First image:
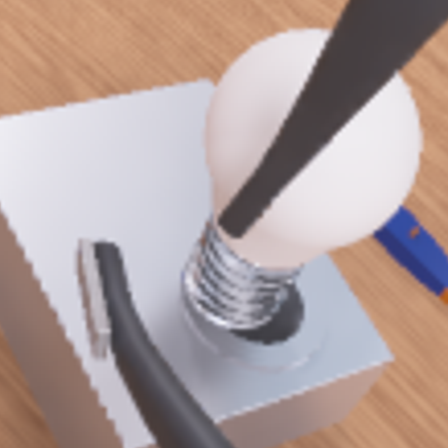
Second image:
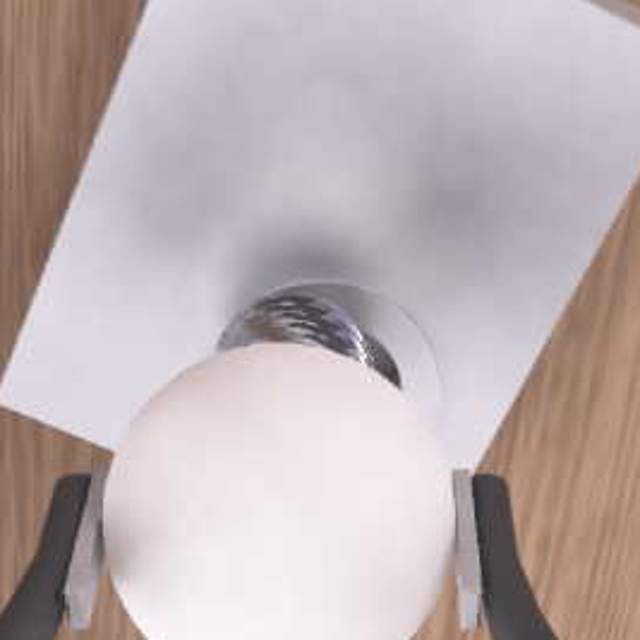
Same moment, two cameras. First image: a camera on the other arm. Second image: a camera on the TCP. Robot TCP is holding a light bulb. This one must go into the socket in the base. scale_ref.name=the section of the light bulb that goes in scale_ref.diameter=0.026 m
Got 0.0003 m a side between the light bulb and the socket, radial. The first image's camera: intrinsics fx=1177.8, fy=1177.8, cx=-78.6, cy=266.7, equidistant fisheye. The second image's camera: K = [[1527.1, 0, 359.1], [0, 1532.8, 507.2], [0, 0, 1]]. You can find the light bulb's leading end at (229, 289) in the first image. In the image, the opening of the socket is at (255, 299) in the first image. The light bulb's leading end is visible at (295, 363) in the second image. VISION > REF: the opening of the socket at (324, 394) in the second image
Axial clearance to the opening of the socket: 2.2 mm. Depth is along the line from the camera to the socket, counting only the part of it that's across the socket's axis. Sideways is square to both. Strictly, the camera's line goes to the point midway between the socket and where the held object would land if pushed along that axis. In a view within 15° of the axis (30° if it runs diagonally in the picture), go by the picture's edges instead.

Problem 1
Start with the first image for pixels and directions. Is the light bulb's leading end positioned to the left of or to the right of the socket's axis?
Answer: left
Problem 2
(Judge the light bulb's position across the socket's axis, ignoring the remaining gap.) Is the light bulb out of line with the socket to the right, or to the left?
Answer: left
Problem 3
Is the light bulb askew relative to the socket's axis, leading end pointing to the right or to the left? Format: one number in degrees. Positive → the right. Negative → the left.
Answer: 0
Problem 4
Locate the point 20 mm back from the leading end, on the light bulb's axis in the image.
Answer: (256, 240)
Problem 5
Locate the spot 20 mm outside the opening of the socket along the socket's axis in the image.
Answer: (284, 251)
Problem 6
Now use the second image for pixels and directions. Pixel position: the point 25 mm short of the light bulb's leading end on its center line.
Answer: (289, 426)
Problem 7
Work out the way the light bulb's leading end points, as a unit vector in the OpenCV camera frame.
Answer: [0.00, -0.46, 0.89]
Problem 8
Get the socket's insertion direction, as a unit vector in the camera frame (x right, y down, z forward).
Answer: [0.00, -0.46, 0.89]
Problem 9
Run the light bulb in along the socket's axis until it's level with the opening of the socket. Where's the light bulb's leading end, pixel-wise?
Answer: (295, 359)
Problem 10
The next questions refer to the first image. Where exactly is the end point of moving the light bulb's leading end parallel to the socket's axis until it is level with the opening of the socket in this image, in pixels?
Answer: (226, 294)
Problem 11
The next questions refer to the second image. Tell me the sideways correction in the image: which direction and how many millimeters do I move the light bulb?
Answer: Right, 5.2 mm
